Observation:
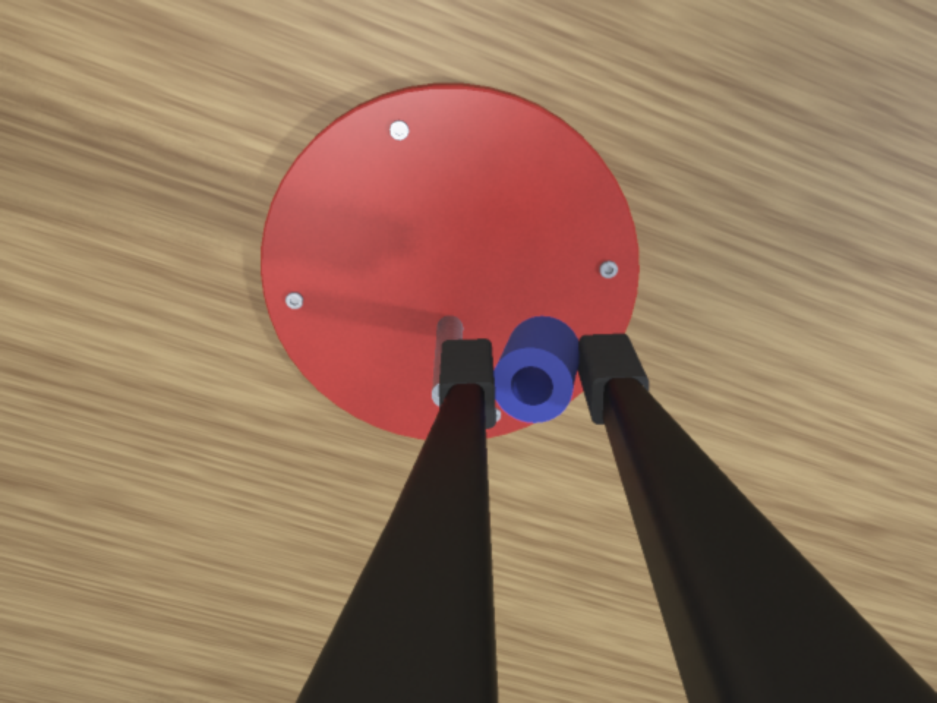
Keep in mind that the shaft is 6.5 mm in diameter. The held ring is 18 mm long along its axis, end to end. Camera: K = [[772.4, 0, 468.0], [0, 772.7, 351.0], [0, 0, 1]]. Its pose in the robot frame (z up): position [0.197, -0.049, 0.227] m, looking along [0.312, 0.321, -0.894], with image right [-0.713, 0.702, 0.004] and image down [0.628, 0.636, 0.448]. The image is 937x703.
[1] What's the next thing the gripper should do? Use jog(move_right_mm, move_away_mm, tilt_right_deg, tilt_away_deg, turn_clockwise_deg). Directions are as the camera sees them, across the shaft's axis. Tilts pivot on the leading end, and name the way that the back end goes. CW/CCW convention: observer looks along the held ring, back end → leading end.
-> jog(-20.4, 11.5, 12, 6, 0)

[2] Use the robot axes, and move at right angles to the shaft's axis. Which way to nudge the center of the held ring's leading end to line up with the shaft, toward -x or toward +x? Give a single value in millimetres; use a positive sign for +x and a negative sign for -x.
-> 23.0

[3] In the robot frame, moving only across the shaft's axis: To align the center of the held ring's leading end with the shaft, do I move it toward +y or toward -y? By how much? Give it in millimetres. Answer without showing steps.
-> 4.4 mm -y

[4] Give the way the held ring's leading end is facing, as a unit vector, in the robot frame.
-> [-0.09, 0.21, -0.97]

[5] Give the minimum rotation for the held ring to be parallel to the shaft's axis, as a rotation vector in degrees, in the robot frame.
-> [-12, -5, 0]

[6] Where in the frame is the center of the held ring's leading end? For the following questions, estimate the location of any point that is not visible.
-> [543, 350]

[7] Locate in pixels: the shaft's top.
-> [447, 395]

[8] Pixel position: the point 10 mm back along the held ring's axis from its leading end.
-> [537, 369]

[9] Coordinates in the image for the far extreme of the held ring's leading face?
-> [544, 383]

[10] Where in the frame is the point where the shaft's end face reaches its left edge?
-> [431, 396]

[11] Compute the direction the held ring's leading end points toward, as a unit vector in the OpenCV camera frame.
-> [0.21, -0.36, 0.91]

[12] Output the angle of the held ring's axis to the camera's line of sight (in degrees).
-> 22.2

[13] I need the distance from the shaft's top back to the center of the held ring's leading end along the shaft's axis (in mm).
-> 4.8

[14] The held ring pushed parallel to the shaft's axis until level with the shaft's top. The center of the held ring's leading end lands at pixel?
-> [541, 339]

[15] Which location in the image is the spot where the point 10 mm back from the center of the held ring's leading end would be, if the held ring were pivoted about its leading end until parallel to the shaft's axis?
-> [548, 374]

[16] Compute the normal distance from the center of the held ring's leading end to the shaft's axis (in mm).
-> 23.4
